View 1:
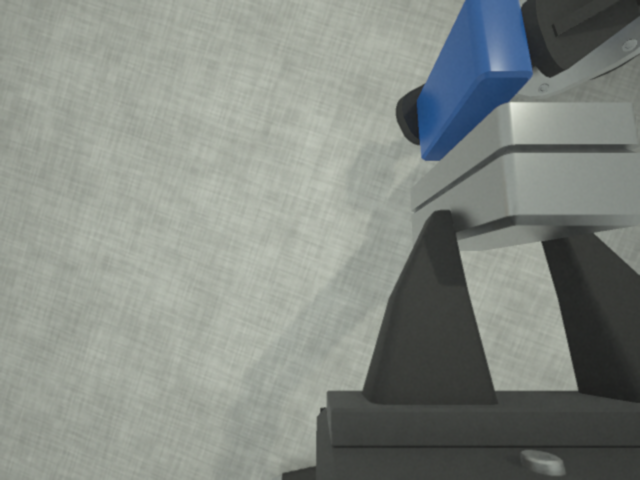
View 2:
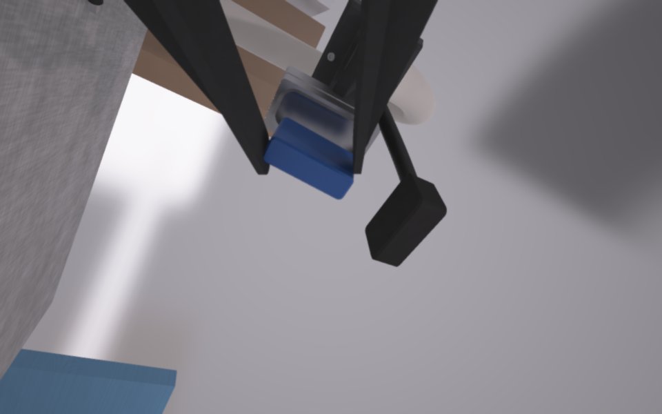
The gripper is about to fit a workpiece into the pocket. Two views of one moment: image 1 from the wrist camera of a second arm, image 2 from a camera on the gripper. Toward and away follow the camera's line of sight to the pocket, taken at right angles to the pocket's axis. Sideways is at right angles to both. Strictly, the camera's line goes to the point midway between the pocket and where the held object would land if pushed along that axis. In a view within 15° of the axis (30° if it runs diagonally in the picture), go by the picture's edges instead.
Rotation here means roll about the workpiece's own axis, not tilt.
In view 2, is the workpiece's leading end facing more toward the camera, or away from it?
Away
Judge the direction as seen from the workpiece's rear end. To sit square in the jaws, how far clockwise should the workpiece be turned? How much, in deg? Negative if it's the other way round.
-30
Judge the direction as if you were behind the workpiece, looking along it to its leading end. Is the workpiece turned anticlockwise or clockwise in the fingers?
Clockwise
